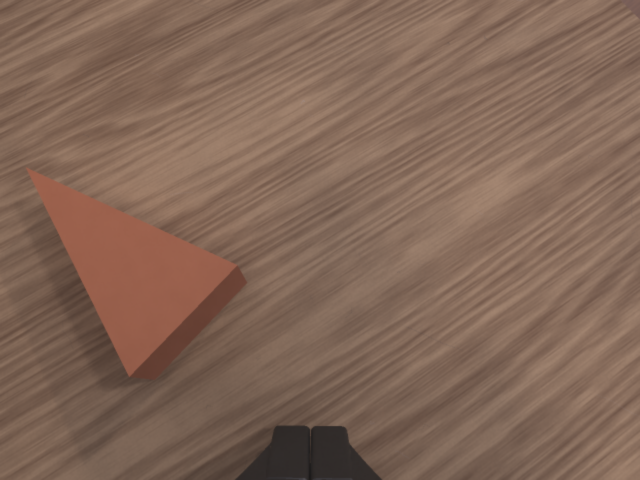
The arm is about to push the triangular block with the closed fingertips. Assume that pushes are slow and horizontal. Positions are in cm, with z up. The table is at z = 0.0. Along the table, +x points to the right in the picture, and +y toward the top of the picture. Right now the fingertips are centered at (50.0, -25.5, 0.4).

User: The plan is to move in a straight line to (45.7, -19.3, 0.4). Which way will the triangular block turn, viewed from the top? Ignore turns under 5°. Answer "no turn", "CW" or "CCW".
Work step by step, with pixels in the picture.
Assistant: The push goes from (310, 453) to (181, 251).
In the picture, it goes mostly up.
The center of mass is at (141, 274). Projected to the push's height, it's at (149, 280).
The push's line passes right of the center of mass.
Pushing up, right of the center of mass, turns it counterclockwise.
Answer: CCW
